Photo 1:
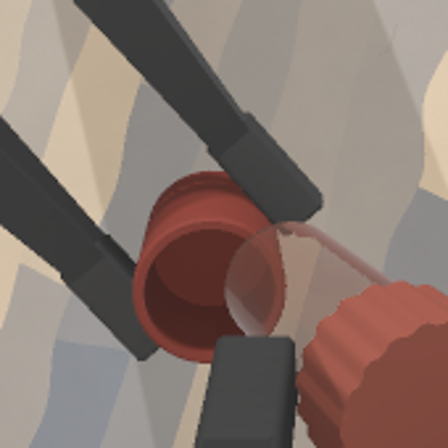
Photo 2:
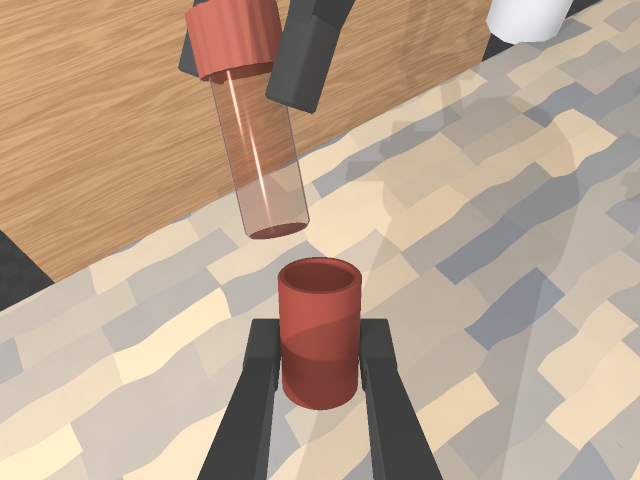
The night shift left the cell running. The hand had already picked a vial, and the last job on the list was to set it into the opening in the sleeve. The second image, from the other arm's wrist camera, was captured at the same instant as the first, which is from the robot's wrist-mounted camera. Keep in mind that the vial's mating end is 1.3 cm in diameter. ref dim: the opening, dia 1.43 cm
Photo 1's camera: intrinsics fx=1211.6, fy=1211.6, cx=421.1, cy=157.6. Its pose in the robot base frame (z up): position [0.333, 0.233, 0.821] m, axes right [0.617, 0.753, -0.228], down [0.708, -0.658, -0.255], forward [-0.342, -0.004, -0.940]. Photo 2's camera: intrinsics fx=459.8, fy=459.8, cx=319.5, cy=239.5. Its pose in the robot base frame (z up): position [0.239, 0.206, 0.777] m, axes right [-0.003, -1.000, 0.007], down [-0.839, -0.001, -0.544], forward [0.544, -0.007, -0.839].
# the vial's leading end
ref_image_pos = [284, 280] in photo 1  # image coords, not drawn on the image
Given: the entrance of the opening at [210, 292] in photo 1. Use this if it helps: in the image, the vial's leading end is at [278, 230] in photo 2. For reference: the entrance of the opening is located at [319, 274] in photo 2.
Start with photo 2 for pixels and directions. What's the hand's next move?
Tilt the vial's rear end 10 degrees right and 10 degrees toward the camera, pivoting on its tip. Move the vial 8.0 mm right and 2.9 mm toward the camera. Then guide it straight in.
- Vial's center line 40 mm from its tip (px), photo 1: [440, 422]
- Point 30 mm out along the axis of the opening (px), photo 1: [206, 392]
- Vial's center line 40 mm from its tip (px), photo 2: [232, 13]
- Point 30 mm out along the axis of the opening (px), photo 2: [319, 120]
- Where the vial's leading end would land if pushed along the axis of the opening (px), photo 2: [280, 268]
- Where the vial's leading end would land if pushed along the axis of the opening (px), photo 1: [280, 259]
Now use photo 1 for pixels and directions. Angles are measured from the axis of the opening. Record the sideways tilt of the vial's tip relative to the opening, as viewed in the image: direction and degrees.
Left, 14°
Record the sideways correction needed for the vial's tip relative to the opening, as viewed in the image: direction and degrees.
Right, 14°
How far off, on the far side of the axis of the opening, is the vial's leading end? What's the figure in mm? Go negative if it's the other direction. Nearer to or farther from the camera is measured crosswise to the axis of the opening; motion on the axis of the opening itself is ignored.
-3.0
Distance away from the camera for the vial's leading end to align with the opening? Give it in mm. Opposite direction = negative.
3.0
